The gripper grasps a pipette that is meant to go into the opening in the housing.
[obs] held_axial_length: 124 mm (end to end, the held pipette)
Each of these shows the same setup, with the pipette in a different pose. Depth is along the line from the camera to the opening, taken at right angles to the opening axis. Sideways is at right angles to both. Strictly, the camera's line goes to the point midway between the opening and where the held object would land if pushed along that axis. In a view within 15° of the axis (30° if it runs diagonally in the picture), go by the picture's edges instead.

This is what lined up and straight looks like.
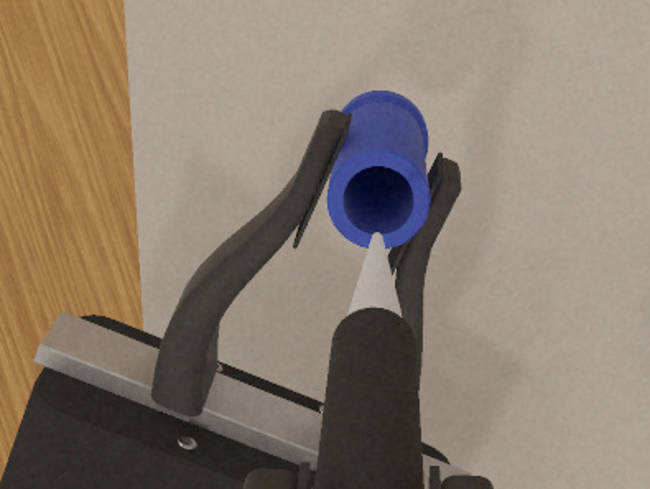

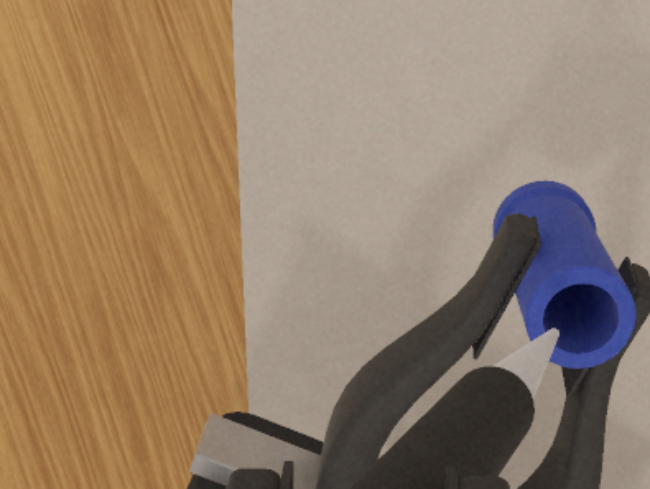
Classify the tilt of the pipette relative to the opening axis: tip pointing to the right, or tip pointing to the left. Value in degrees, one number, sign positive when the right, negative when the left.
13
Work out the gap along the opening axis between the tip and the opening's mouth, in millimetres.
11

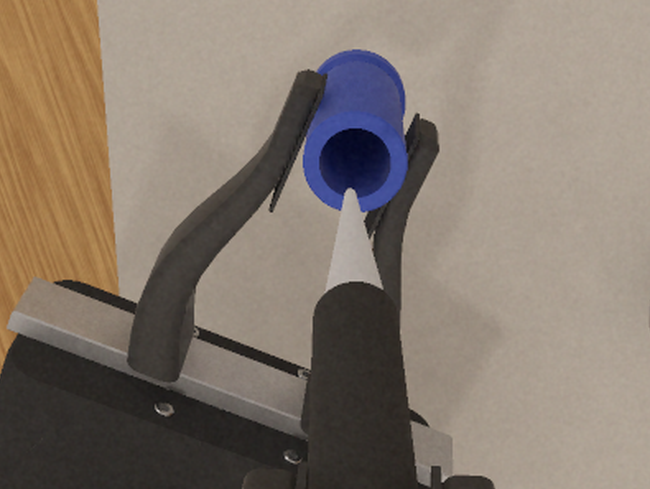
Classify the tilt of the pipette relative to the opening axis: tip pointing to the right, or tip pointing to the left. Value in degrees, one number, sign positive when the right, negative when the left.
-2
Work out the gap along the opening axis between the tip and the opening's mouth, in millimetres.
26

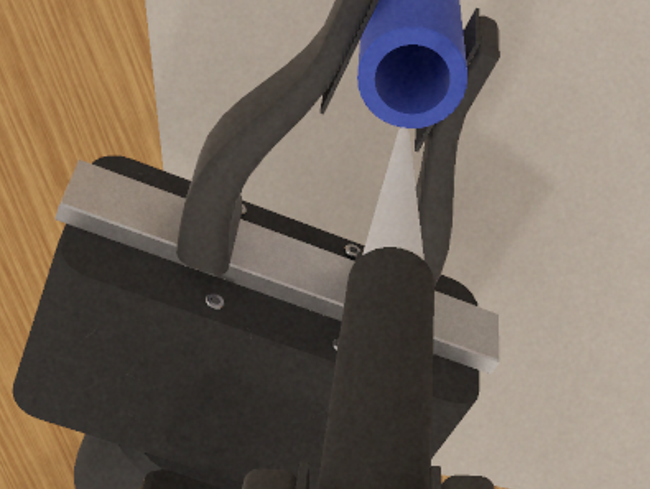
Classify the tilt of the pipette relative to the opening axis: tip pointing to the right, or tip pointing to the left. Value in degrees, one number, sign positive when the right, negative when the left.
2
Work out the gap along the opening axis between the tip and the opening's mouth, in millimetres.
23

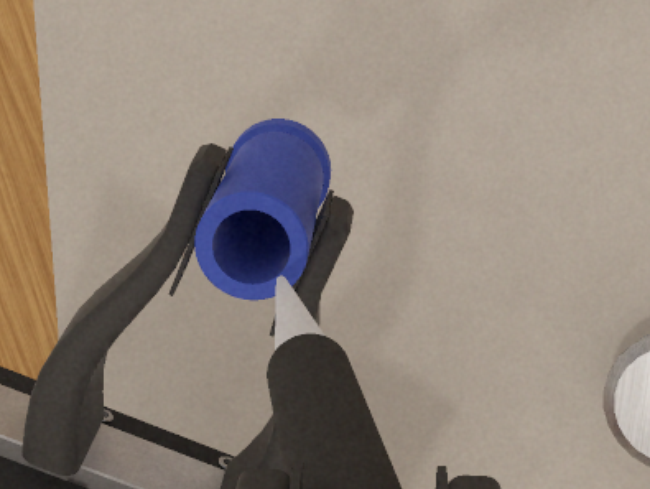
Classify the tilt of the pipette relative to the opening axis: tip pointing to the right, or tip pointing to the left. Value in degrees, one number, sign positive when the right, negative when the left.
-8
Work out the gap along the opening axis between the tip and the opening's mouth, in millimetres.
2

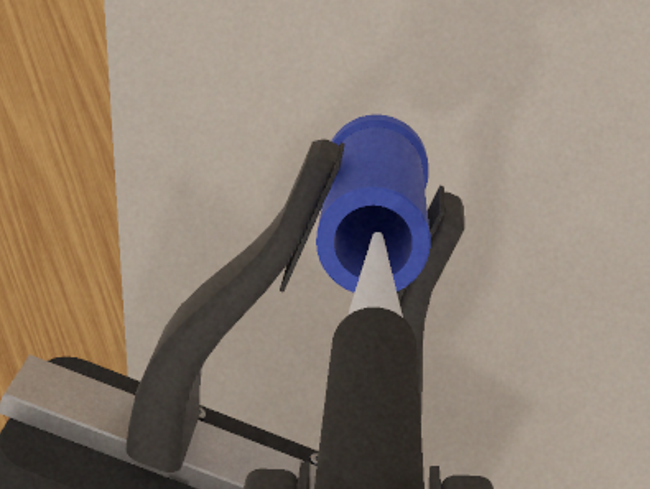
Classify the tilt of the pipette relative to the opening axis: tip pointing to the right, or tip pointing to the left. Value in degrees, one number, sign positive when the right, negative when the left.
0
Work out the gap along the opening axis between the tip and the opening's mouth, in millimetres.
0

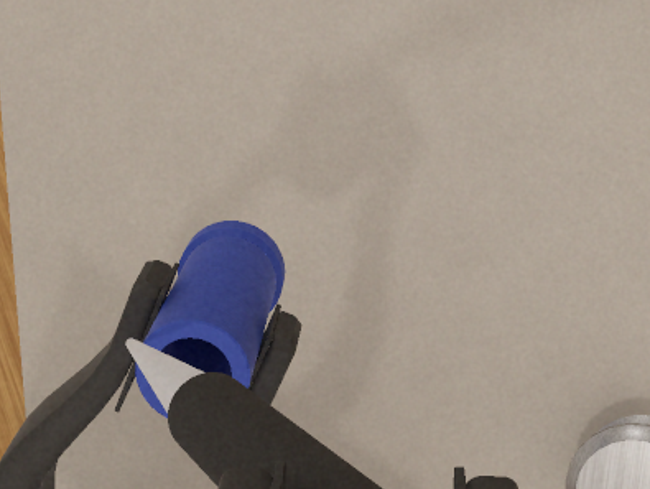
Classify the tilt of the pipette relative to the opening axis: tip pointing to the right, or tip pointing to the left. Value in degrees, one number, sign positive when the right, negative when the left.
-17
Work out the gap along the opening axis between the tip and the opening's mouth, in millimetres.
1

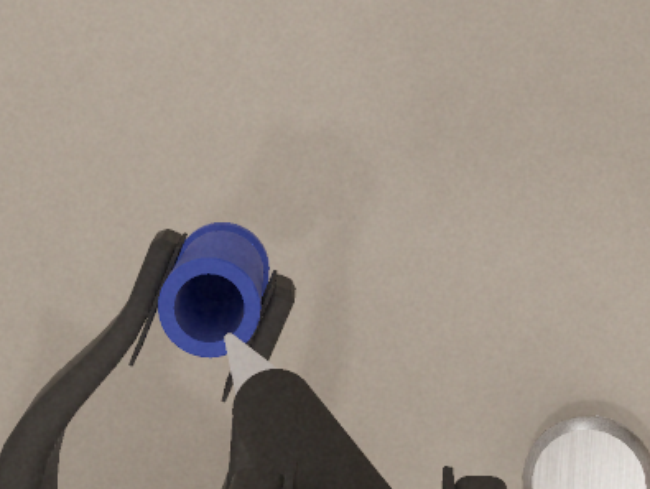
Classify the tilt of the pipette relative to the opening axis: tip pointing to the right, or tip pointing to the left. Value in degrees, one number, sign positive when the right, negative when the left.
-9
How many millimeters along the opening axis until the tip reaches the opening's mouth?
Hard to tell when looking along the axis: probably 18 to 44 mm. A side view would help.
